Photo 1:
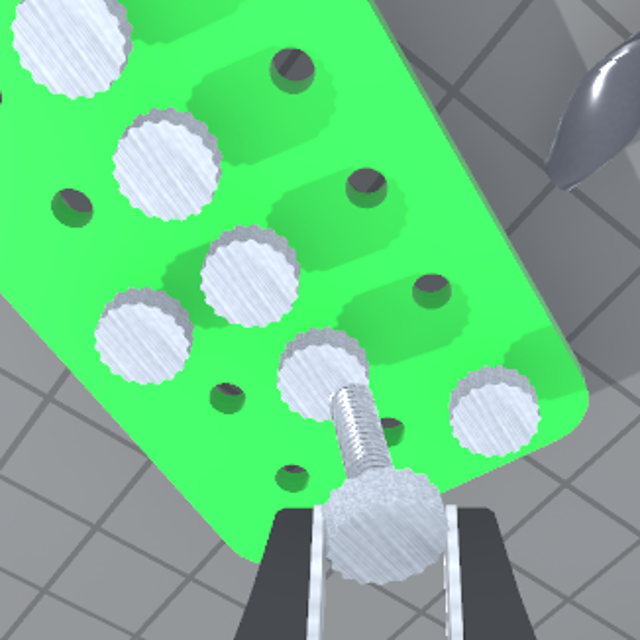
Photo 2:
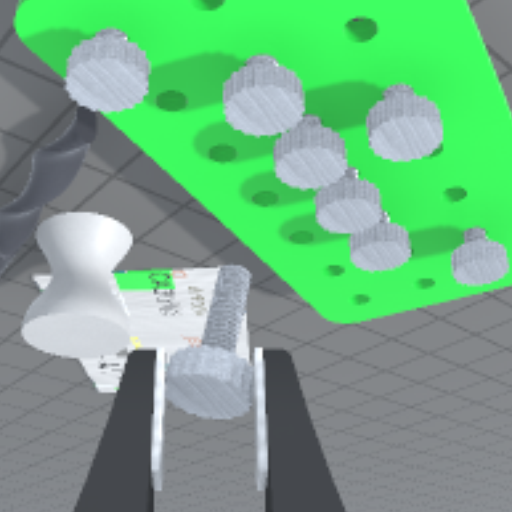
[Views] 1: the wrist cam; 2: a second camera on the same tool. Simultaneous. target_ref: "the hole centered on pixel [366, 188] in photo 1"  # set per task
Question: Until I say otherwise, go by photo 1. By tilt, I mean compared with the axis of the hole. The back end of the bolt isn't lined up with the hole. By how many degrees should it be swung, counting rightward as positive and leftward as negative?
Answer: -11.9°

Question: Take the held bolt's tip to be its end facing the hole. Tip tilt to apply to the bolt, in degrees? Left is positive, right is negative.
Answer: -11.9°

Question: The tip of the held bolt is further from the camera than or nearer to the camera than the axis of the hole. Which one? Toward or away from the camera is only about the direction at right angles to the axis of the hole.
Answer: Further

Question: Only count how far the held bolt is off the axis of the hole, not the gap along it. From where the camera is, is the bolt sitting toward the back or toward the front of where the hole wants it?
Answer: back

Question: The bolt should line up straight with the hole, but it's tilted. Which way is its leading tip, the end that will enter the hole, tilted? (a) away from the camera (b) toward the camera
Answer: b
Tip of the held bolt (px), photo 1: [350, 398]
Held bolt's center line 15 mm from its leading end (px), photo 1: [377, 499]
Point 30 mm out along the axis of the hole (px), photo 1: [362, 305]
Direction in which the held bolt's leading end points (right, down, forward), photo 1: [-0.20, -0.70, 0.68]
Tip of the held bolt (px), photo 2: [235, 274]
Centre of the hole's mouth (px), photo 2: [222, 153]
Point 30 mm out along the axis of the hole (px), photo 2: [224, 305]
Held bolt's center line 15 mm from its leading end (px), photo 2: [215, 360]
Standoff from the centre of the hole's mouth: 30.5 mm
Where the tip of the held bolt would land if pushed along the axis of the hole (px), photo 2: [232, 113]
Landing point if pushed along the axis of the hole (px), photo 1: [356, 269]

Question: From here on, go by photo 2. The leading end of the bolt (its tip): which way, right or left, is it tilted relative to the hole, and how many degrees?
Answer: Right, 11.2°

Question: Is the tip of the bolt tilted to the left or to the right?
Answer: The tip is tilted to the right.
